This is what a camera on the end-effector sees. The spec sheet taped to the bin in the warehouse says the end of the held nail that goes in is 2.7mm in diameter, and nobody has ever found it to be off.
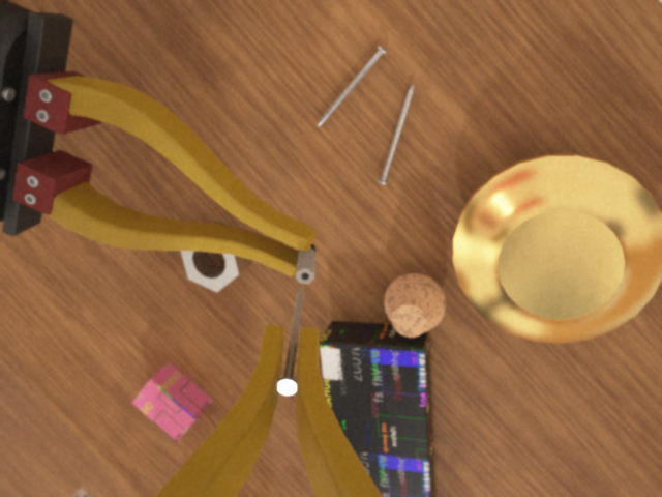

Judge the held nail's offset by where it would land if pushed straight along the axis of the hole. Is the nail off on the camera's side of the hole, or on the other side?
the camera's side
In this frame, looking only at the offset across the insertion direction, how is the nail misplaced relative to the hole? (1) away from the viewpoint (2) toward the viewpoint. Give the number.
2
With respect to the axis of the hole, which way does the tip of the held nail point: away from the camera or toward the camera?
toward
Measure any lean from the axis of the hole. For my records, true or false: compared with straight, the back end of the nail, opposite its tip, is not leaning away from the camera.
False
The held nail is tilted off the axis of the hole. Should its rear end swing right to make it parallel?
yes
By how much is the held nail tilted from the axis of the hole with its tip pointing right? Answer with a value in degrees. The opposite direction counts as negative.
2
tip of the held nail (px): (301, 287)
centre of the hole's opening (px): (305, 276)
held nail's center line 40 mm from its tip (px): (290, 365)
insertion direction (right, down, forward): [0.00, -0.44, 0.90]
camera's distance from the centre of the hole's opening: 19.1 cm
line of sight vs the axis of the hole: 31°
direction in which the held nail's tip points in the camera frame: [0.03, -0.48, 0.88]
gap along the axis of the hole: 12 mm
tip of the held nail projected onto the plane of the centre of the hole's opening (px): (303, 270)
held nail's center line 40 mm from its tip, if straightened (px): (294, 361)
